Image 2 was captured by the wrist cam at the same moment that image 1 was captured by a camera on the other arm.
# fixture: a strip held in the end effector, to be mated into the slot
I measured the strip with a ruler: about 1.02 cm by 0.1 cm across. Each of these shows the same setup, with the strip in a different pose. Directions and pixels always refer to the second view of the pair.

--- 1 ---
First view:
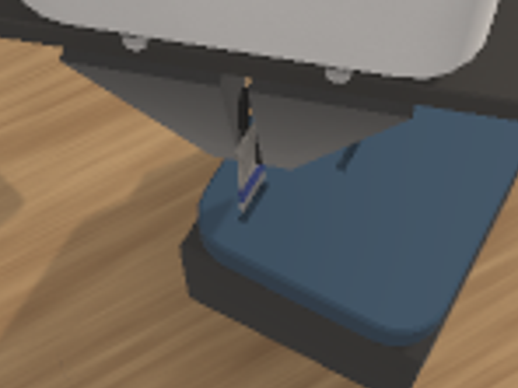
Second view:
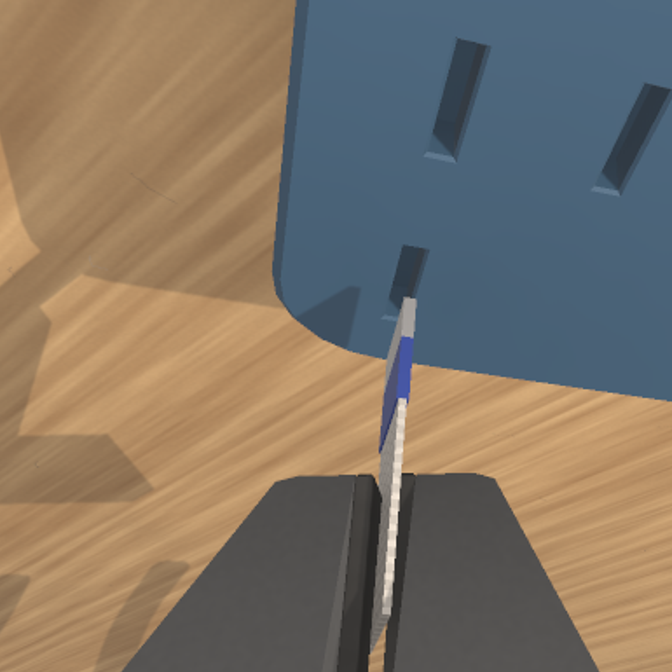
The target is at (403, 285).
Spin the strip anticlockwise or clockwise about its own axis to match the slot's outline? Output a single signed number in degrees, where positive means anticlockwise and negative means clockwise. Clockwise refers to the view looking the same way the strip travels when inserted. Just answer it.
0
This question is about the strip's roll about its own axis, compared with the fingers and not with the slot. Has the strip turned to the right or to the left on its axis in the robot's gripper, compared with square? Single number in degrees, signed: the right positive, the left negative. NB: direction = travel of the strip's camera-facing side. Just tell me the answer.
18
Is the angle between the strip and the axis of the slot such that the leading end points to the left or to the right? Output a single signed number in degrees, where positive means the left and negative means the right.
0

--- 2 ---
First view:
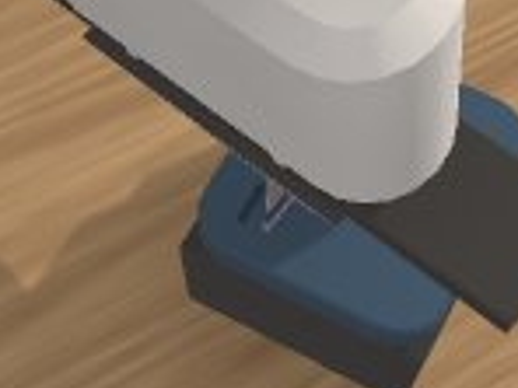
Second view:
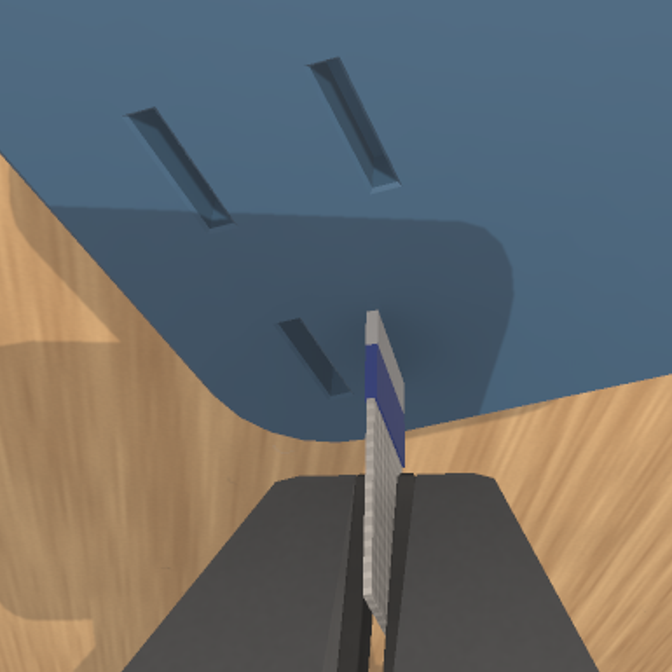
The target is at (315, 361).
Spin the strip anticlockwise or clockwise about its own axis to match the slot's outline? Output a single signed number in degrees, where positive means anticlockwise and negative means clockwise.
8
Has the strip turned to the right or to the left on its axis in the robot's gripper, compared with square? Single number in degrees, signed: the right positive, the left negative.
-5
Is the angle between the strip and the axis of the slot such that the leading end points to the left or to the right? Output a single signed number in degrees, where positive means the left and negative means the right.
1

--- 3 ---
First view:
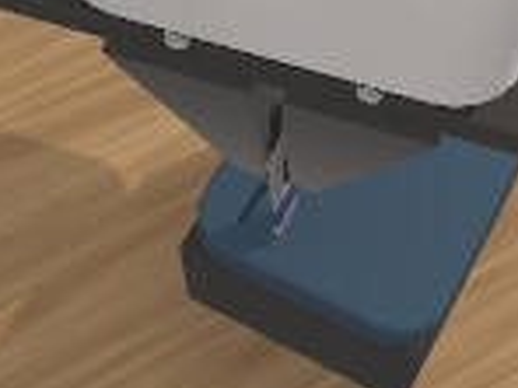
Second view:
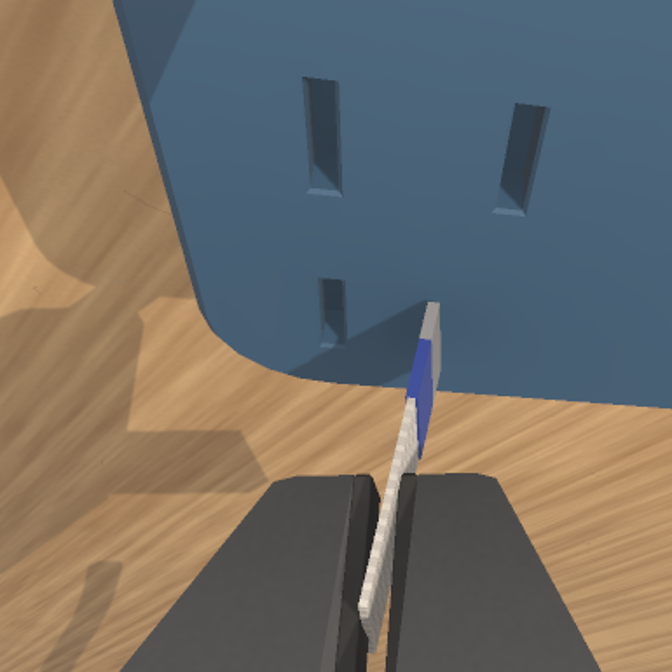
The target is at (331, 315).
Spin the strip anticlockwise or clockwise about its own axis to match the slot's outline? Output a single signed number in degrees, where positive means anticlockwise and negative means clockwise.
-5
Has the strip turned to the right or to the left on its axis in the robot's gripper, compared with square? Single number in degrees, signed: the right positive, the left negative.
6
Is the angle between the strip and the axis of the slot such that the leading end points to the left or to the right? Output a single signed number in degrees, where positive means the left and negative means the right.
-8

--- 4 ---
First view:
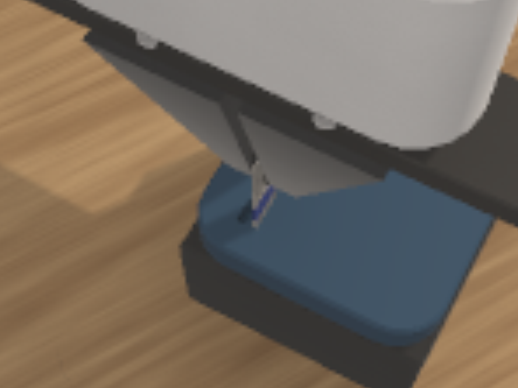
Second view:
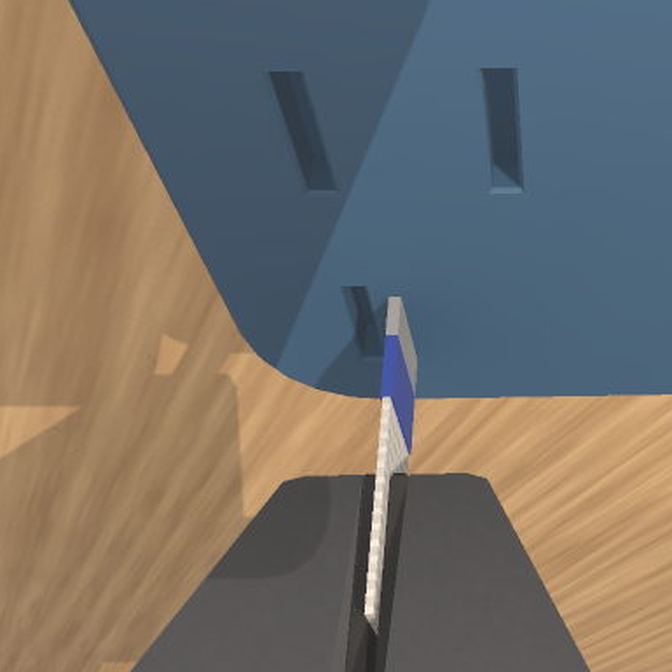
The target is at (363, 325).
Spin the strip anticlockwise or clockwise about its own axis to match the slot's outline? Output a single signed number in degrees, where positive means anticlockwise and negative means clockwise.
0
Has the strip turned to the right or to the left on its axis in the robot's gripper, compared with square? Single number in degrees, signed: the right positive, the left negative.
0
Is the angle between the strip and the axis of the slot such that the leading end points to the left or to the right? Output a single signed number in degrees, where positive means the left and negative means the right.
0

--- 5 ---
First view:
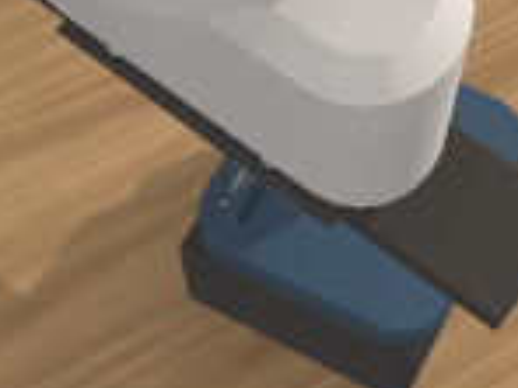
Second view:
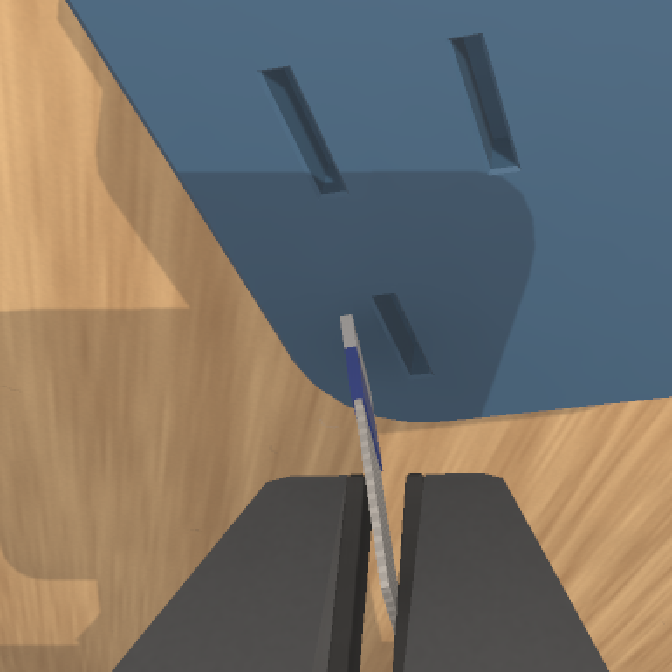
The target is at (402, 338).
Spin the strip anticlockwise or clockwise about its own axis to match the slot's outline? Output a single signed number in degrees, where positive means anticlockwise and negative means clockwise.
10
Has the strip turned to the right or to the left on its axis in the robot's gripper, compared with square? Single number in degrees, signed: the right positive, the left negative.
0
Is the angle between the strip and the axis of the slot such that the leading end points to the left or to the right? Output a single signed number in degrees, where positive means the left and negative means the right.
13
